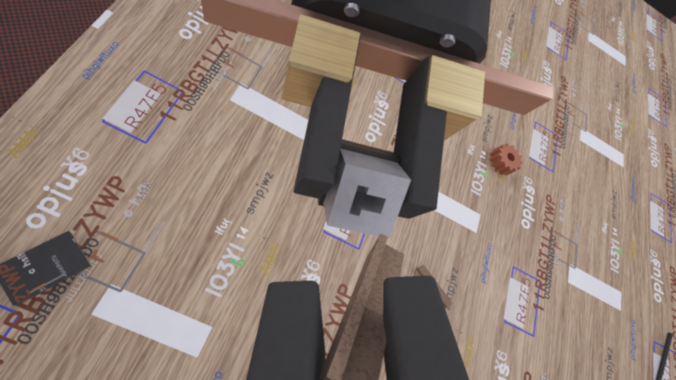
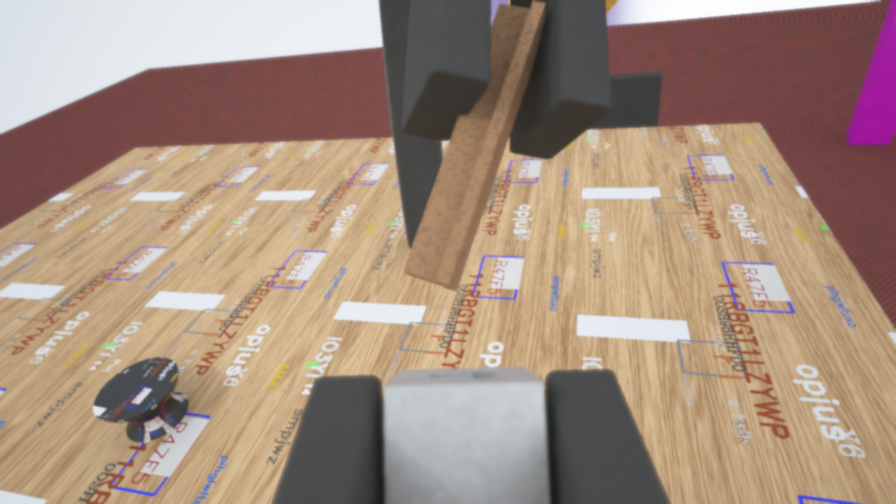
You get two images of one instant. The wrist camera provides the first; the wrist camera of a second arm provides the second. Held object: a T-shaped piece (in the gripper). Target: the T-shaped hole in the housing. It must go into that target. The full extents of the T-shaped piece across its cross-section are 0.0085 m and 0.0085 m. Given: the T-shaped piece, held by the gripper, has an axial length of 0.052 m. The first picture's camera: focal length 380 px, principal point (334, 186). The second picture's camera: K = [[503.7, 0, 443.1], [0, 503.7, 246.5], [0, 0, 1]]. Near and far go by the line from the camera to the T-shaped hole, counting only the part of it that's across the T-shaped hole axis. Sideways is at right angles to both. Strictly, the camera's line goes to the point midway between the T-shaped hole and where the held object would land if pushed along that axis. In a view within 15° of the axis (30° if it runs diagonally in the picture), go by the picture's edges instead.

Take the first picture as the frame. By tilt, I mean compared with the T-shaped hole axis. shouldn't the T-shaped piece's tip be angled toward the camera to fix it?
yes
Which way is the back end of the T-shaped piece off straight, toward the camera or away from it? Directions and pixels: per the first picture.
Toward the camera, by 11°.
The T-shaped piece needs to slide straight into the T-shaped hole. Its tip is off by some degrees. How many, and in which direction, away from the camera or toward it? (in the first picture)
11 degrees, away from the camera.
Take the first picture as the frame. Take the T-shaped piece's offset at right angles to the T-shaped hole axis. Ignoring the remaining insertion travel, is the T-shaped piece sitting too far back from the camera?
Yes.
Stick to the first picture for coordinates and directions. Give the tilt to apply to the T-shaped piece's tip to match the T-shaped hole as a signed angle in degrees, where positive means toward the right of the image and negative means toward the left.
-17°
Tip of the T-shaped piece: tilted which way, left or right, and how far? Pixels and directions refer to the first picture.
17° to the right
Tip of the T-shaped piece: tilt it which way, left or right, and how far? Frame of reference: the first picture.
17° to the left
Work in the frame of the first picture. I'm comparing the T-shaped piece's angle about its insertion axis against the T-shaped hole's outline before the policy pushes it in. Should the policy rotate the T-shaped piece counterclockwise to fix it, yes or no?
Yes.
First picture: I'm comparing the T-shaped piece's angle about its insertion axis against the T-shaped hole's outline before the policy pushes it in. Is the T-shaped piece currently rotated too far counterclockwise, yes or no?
No.
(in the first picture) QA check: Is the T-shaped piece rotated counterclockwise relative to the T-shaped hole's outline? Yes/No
No
